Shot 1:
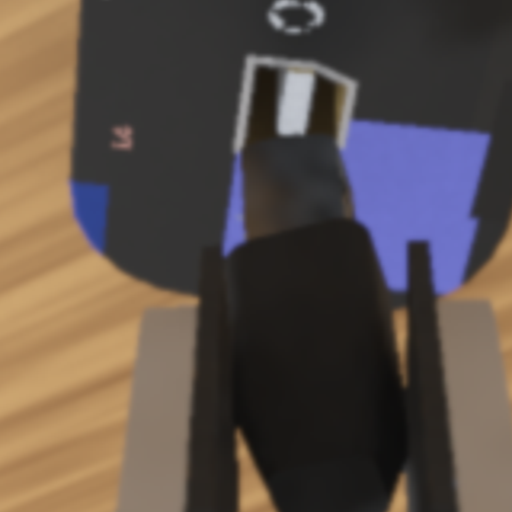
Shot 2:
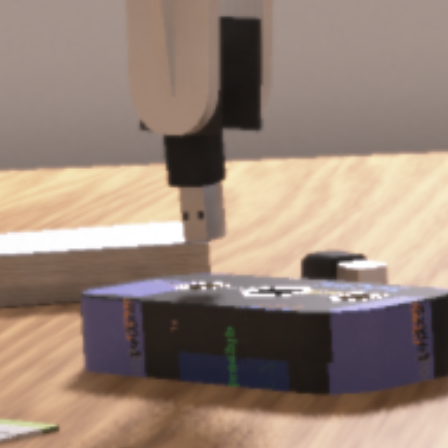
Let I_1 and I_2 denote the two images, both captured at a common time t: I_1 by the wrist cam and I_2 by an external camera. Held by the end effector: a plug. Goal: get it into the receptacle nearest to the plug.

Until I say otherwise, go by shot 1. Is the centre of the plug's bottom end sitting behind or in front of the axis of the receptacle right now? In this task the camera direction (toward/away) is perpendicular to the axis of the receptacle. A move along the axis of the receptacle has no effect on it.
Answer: in front

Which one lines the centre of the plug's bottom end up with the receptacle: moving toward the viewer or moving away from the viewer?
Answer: away

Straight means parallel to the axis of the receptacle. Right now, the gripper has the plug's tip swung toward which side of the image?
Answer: Left

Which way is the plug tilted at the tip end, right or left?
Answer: Left

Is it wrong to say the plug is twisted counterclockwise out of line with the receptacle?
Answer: No

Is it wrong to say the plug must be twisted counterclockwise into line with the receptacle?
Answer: Yes

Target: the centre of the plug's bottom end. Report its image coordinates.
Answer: (298, 172)

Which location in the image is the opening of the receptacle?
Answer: (295, 110)

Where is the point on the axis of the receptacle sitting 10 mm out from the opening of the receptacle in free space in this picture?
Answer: (296, 186)

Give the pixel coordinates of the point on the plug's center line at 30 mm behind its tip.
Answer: (325, 461)

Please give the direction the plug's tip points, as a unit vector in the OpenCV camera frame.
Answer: [-0.05, -0.67, 0.74]

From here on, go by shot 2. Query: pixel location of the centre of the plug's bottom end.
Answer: (202, 239)

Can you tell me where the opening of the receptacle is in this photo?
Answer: (200, 286)

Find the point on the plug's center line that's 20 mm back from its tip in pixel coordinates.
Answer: (194, 145)

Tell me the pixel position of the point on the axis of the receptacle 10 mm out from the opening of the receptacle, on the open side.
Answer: (197, 239)

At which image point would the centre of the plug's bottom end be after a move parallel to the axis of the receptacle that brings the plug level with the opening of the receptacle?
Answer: (205, 286)

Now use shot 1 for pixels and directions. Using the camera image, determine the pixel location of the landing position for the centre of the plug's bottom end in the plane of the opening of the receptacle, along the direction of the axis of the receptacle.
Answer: (297, 95)

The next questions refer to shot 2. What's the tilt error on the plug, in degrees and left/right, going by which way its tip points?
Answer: 2° right

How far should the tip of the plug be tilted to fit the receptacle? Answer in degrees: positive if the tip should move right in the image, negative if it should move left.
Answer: -2°
